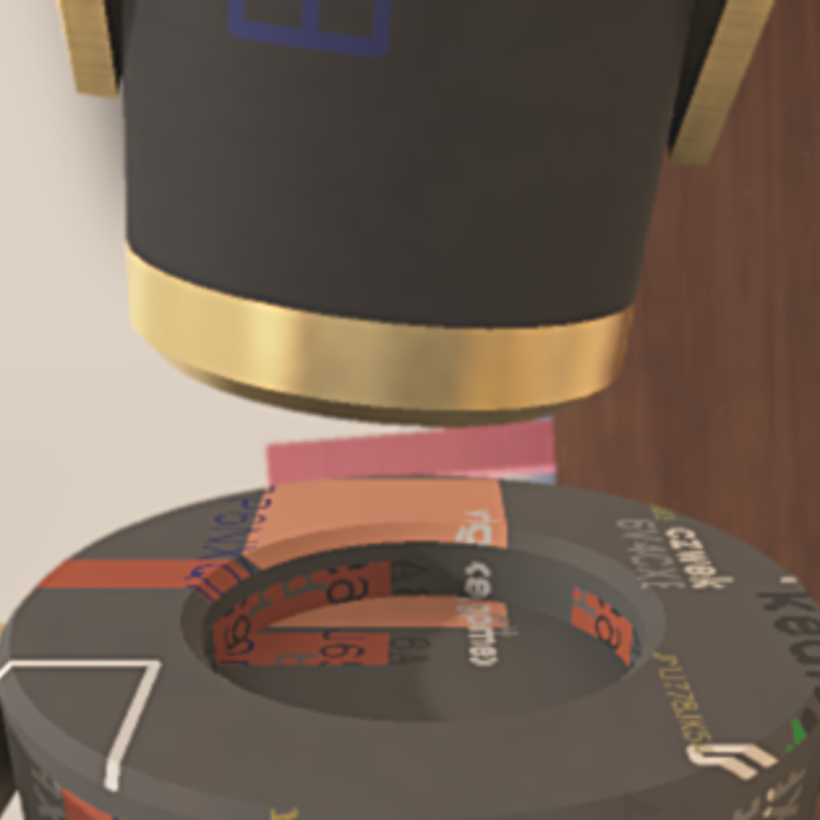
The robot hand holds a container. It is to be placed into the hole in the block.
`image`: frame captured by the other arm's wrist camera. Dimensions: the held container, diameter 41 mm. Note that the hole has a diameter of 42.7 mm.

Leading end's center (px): [377, 352]
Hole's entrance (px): [422, 604]
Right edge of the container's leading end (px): [591, 374]
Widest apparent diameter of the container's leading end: 441 px
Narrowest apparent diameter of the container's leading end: 124 px
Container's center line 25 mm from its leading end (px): [407, 13]
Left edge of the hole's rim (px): [200, 605]
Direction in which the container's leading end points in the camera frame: [-0.11, 0.84, 0.53]
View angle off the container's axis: 74 degrees
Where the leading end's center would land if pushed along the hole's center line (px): [381, 612]
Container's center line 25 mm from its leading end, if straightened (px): [371, 11]
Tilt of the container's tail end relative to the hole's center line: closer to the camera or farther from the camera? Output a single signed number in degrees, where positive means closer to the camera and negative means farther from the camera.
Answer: 3
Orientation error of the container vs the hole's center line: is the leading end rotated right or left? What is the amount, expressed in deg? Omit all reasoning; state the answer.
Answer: Left, 6 degrees
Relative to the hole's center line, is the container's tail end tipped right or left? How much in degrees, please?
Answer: Right, 6 degrees
